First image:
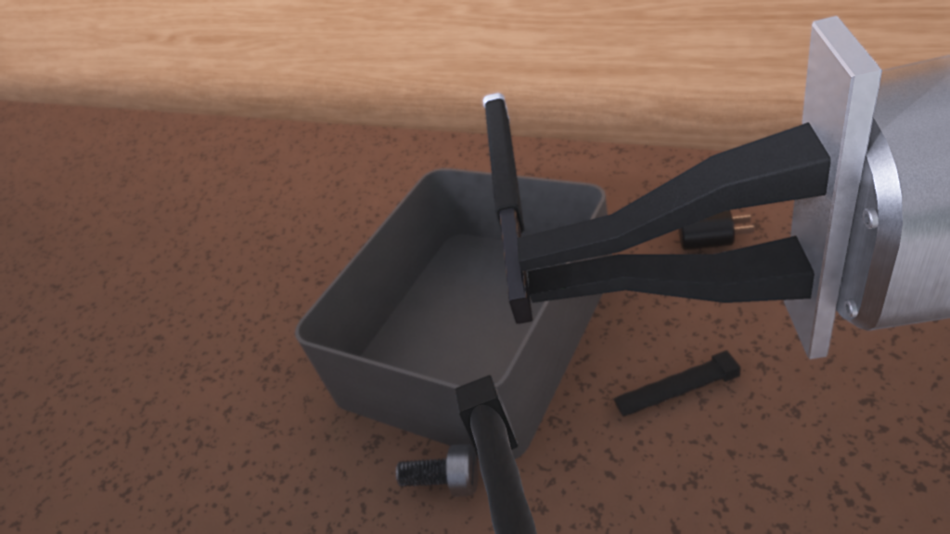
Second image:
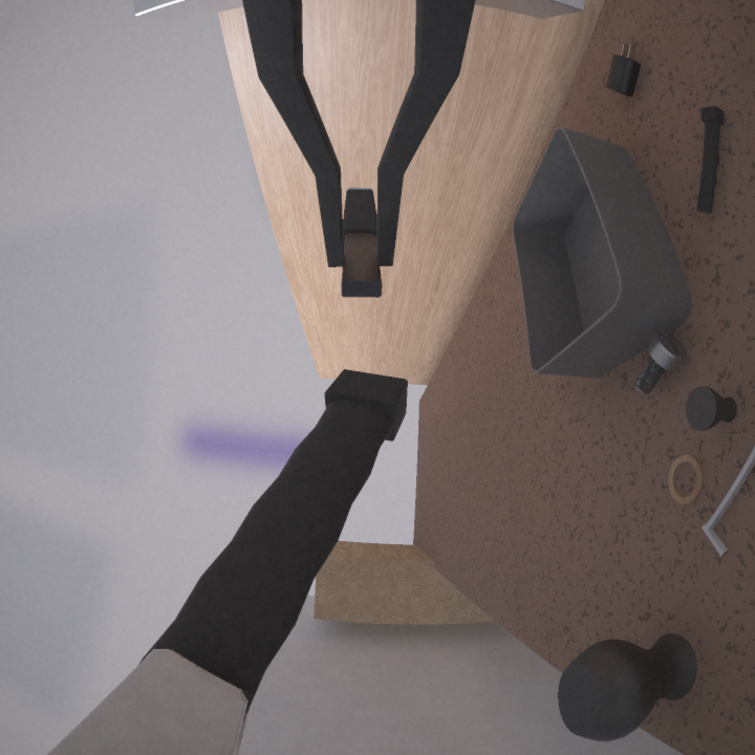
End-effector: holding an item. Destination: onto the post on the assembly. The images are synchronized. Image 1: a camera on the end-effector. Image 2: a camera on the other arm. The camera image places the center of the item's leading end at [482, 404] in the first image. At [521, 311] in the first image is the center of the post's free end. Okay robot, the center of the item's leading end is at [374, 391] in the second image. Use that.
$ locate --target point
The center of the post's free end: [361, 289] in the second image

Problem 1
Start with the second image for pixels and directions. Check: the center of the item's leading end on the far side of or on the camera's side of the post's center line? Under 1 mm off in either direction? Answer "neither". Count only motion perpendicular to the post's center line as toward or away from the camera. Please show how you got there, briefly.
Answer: The second image: leading end at [374, 391], post at [361, 289]
The first image: leading end at [482, 404], post at [521, 311]
Let g be the gap along the axis, d the offset away from the second image's camera, and s the offset to the right in the second image
s ≈ 2.2 mm
In the second image it looks 24.5 mm out along the axis: 0.49 g + 0.87 d - 0.02 s = 24.5
In the first image it looks 23.1 mm out along the axis: 0.77 g + 0.11 d + 0.63 s = 23.1
Solving: g = 26.3 mm, d = 13.4 mm
Answer: Far side

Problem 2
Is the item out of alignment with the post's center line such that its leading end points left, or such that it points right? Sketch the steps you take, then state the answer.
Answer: Leading end at [374, 391]
50 mm back along its center line: [269, 561]
If it were straight, that would be at [387, 603]
The difference has a component of 110.7 px left
At about 6.37 px/mm, that's 110.7 / 6.37 = 17.4 mm
Its rear end leans asin(17.4 / 50) = 20° that way, so its leading end points right
Answer: Right

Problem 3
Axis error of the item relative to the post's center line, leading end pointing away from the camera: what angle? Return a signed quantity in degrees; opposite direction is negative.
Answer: 13

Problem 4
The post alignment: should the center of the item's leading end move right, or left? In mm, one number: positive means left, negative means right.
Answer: 2.2

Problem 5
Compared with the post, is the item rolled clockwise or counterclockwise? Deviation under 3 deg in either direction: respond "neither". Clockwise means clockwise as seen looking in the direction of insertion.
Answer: Counterclockwise

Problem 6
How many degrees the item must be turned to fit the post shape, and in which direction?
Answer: 4° clockwise

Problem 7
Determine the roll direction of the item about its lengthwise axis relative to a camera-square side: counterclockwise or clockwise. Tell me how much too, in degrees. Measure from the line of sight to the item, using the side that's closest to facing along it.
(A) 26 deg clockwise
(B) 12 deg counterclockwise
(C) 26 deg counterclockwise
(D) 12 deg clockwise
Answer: C

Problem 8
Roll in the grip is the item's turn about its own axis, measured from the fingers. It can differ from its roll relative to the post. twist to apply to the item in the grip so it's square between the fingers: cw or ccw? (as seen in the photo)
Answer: cw
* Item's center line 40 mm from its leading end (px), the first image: [511, 516]
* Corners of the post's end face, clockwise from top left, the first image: [508, 300], [526, 296], [533, 321], [516, 324]
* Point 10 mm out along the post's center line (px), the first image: [524, 339]
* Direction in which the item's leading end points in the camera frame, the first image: [-0.14, -0.38, 0.91]
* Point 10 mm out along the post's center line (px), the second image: [362, 308]
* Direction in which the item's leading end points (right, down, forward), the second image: [0.31, -0.48, 0.82]
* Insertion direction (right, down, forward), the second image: [-0.05, -0.68, 0.73]
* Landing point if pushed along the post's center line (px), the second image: [371, 328]
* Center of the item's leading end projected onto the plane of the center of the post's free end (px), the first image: [477, 326]
